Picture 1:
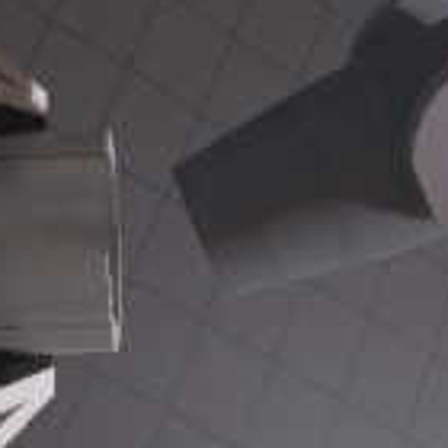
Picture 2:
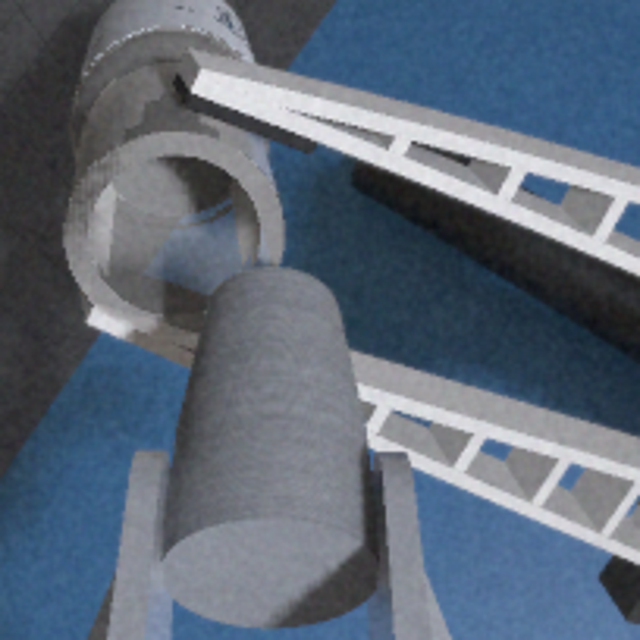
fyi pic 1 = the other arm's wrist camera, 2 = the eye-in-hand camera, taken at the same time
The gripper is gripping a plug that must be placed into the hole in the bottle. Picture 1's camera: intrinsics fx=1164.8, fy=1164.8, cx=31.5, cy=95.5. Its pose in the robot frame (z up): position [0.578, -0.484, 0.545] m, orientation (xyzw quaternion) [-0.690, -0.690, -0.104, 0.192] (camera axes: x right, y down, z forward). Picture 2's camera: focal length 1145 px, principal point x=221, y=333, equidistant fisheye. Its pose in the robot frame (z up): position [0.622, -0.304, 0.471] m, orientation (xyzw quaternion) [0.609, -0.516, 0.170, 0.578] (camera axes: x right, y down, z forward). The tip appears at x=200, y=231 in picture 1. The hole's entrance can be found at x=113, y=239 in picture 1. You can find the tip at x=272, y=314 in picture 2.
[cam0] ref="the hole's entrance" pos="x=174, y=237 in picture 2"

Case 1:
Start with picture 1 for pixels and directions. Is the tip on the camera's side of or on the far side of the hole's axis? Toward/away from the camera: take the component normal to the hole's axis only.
camera's side

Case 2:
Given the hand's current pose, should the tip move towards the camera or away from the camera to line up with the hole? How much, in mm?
11.8 mm away

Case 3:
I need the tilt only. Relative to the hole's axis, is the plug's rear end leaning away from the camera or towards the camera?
towards

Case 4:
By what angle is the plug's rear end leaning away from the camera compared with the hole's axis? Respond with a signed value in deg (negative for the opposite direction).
-5

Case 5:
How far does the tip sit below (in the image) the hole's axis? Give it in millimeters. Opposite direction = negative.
-0.6

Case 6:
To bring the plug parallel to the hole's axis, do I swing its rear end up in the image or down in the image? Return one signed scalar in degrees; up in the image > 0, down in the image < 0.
-21

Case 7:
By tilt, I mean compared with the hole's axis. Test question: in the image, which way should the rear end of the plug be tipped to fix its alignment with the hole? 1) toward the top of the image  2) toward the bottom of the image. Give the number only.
2

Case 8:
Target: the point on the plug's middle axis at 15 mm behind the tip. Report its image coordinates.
x=335, y=174

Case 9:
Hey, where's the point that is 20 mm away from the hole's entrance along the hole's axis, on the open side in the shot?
x=289, y=234

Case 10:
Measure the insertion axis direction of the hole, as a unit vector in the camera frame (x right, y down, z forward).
[-0.99, 0.04, 0.12]

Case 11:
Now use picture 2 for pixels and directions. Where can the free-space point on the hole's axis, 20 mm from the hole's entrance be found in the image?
x=177, y=311

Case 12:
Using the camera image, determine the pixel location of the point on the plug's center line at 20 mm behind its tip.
x=271, y=462

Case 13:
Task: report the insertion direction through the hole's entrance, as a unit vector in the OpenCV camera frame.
[-0.05, -0.45, 0.89]

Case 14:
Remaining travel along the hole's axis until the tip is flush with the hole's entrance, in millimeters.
9.8 mm

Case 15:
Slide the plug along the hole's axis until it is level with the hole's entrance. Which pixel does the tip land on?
x=264, y=278

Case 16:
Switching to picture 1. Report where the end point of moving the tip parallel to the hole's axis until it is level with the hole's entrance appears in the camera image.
x=106, y=233

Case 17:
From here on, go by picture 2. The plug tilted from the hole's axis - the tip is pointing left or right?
right

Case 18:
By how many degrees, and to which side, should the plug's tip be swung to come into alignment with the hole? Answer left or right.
7 degrees, left
